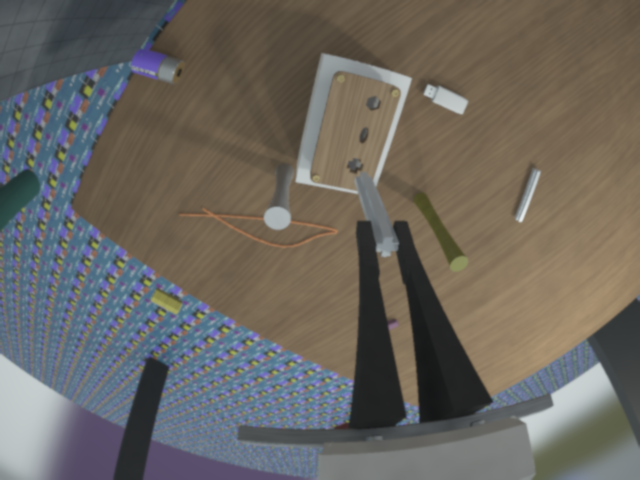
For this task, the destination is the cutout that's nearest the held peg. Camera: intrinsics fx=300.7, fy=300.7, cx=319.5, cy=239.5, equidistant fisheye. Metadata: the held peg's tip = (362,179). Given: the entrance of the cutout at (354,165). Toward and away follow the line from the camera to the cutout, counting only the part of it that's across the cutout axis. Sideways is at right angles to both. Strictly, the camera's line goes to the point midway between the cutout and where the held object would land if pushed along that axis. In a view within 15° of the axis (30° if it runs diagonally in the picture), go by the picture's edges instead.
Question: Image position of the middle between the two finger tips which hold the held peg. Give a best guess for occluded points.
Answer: (381,227)
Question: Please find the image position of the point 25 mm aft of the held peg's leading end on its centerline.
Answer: (368,195)
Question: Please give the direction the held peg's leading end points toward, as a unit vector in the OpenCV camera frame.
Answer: [-0.03, -0.60, 0.80]
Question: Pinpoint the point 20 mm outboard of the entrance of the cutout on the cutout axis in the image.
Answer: (358,175)
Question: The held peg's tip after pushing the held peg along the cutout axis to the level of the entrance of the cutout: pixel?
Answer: (354,157)
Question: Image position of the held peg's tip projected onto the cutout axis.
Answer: (363,189)
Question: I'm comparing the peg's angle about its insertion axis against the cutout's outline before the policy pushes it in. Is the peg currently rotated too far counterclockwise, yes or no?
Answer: Yes.
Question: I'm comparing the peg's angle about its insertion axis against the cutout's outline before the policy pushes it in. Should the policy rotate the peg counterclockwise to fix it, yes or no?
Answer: No.
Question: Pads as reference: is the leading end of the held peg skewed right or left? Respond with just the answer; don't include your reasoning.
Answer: Left
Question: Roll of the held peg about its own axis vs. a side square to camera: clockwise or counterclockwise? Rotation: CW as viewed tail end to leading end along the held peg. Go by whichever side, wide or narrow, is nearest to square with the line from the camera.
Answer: Clockwise
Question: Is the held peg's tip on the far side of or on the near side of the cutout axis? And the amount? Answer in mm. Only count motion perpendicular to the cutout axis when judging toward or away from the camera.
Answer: Near side, 7.7 mm
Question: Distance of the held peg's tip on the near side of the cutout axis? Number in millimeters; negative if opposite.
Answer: 7.7
